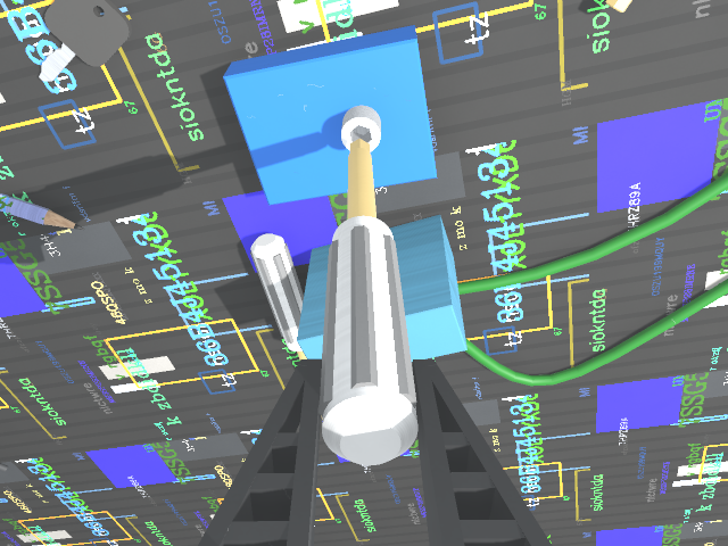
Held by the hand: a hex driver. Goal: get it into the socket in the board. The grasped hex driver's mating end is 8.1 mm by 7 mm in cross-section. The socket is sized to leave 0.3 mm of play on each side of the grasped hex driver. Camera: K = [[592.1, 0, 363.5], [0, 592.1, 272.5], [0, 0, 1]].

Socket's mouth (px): [360, 135]
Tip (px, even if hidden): [359, 148]
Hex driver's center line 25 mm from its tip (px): [360, 175]
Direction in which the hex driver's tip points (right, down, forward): [-0.02, -0.52, 0.85]
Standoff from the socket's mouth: 10.7 mm
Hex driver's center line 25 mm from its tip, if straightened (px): [356, 184]
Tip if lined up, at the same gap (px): [359, 149]
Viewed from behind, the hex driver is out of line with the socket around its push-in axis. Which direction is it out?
Clockwise
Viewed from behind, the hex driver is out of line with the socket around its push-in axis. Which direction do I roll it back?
Counterclockwise
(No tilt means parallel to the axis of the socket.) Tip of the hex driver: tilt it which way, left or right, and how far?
2° to the right
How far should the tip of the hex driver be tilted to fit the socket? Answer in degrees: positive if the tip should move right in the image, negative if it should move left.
+2°
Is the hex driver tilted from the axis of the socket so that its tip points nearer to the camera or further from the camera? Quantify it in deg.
7° further
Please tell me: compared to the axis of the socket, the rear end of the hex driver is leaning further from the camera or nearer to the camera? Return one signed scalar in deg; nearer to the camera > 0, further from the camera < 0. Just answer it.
7
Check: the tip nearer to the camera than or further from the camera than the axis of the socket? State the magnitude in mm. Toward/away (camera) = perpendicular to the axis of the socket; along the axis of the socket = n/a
0.1 mm nearer
